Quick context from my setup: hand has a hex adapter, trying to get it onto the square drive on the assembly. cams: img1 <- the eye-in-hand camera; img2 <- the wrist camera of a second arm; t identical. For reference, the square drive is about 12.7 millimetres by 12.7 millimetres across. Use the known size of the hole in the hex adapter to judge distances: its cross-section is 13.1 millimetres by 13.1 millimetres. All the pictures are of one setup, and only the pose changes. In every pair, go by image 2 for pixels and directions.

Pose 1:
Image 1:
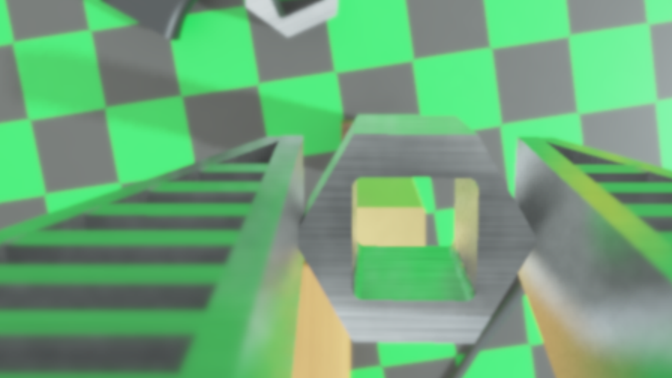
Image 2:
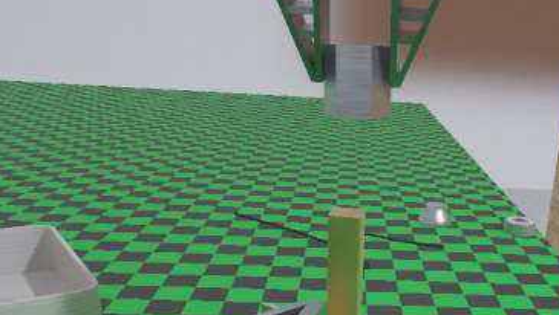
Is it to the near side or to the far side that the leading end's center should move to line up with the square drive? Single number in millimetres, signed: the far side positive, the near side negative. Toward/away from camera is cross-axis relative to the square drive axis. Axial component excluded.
-15.3
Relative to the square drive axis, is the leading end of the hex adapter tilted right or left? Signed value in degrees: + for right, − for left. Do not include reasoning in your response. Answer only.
1
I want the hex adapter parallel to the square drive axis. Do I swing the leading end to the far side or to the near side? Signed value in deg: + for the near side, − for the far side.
-3
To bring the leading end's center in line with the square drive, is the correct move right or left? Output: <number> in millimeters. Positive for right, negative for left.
-2.8
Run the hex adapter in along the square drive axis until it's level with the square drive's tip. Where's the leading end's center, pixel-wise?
x=354, y=202
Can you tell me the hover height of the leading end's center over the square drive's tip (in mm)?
33.8 mm

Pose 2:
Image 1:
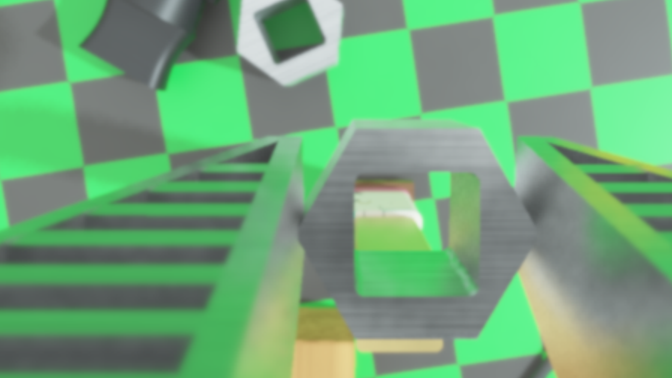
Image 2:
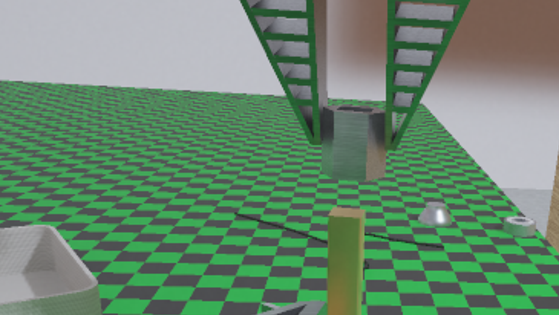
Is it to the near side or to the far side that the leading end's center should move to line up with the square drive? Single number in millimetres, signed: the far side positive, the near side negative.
-17.2
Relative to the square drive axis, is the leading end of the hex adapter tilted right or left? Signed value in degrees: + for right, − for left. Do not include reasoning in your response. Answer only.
0
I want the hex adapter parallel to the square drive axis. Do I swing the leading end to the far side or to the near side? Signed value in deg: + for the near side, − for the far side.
0
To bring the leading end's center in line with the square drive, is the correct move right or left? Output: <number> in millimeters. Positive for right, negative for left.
-1.9
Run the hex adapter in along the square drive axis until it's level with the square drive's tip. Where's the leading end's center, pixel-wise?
x=352, y=201
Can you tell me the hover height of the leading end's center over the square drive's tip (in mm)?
10.8 mm

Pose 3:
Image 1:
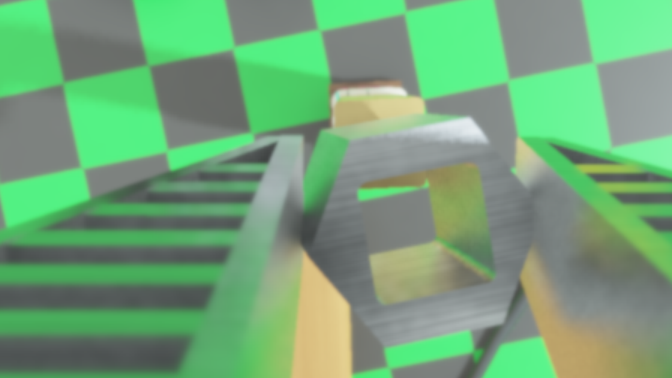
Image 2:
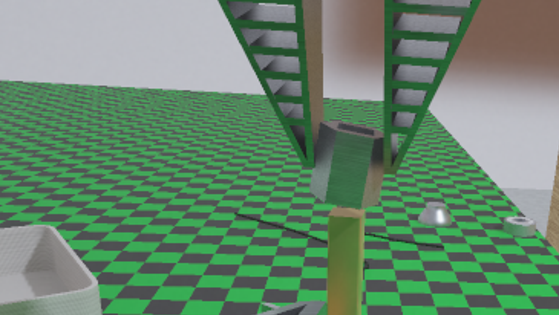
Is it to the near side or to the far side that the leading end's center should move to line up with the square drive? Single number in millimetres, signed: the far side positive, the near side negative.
7.3
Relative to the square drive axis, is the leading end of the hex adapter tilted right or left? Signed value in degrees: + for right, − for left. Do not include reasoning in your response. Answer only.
-8
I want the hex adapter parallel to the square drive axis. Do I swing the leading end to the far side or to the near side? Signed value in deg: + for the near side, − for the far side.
1
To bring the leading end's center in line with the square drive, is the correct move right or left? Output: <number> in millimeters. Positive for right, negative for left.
1.4
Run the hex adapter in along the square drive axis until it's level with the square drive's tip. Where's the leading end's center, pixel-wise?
x=343, y=217
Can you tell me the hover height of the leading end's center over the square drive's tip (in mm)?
7.2 mm
